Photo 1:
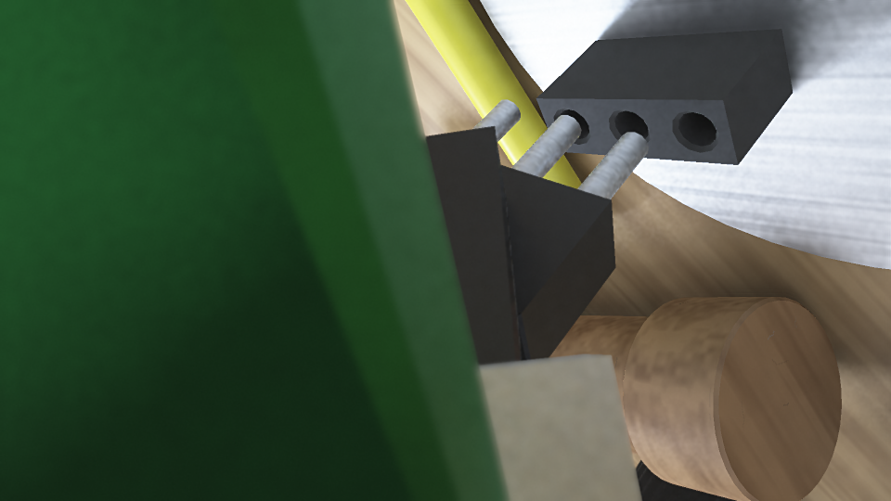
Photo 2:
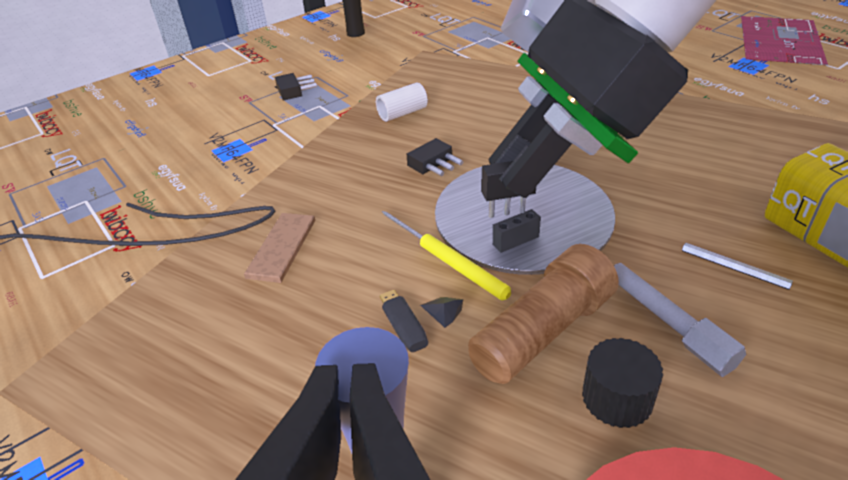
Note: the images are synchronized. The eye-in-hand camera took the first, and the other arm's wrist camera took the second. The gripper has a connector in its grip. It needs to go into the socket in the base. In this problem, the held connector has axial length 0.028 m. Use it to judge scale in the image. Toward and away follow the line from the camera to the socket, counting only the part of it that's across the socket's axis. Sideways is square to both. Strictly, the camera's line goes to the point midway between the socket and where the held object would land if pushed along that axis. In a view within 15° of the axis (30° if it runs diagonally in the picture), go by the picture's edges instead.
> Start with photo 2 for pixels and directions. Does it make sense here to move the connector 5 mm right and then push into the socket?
No. Turn the connector 15.2° counterclockwise, as seen from its rear end. Then make that move, and push it straight in.
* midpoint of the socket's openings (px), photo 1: x=629, y=129
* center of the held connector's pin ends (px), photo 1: x=568, y=126
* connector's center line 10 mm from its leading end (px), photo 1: x=519, y=181
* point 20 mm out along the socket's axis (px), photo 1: x=525, y=244
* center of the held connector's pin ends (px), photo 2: x=506, y=213
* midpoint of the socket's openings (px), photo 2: x=516, y=220
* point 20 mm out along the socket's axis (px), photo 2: x=518, y=188
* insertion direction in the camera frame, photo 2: [0.07, 0.77, 0.64]
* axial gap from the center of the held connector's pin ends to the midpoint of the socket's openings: 4 mm
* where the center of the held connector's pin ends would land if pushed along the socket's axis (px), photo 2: x=506, y=220
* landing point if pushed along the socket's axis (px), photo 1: x=589, y=105
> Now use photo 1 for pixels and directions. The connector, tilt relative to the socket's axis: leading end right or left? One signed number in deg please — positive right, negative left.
-1.3
